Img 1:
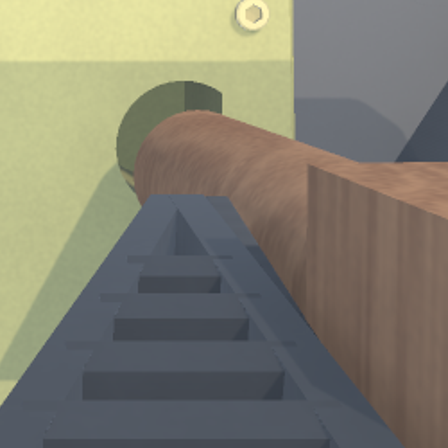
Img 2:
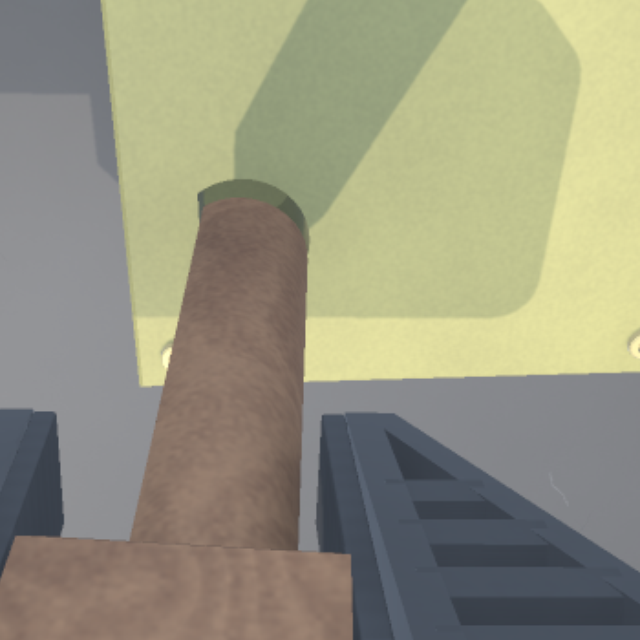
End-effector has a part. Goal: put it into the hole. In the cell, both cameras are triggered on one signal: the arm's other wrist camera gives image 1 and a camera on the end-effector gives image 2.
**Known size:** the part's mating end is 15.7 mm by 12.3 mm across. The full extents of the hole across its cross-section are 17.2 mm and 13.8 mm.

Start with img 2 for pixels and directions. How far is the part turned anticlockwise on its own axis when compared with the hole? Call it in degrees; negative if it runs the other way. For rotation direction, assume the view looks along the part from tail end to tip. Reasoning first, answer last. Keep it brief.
Across its tip, its midline runs from [196, 251] to [287, 256]
Matched to the hole, that would run from [196, 253] to [287, 255]
So it's rolled about 2° clockwise
Answer: -2
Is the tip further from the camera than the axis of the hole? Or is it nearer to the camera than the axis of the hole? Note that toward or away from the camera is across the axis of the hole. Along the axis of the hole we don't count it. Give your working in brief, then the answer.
Img 2: tip at [241, 254], hole at [241, 242]
Img 1: tip at [195, 173], hole at [182, 146]
Let g be the gap along the axis, d the offset away from img 2's camera, and s the offset to the right in img 2
s ≈ 0.0 mm
In img 2 it looks 1.4 mm out along the axis: 0.47 g + 0.89 d = 1.4
In img 1 it looks 3.2 mm out along the axis: 0.27 g - 0.67 d - 0.69 s = 3.2
Solving: g = 6.8 mm, d = -2.0 mm
Answer: Nearer
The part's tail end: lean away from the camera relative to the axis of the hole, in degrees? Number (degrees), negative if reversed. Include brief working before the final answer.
Tip at [241, 254]
50 mm back along its center line: [196, 577]
If it were straight, that would be at [254, 565]
The difference has a component of 12.0 px further from the camera
At about 9.04 px/mm, that's 12.0 / 9.04 = 1.3 mm
Its tail end leans asin(1.3 / 50) = 1° that way, so its tip points nearer to the camera
Answer: 1
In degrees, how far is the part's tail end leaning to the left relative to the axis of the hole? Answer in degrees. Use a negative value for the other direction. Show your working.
Tip at [241, 254]
50 mm back along its center line: [196, 577]
If it were straight, that would be at [254, 565]
The difference has a component of 59.0 px to the left
At about 12.94 px/mm, that's 59.0 / 12.94 = 4.6 mm
Its tail end leans asin(4.6 / 50) = 5° that way, so its tip points to the right
Answer: 5
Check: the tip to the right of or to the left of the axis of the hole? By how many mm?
0.0 mm
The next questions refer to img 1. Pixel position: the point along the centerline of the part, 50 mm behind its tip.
[416, 301]
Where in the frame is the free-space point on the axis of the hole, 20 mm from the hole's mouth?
[220, 180]
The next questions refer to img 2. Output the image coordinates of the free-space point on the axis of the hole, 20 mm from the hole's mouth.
[245, 328]
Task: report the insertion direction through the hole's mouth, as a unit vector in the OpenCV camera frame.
[-0.05, -0.57, 0.82]
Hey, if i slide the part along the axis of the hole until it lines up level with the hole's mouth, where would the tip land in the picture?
[240, 228]
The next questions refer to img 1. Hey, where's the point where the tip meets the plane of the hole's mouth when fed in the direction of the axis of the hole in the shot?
[183, 162]
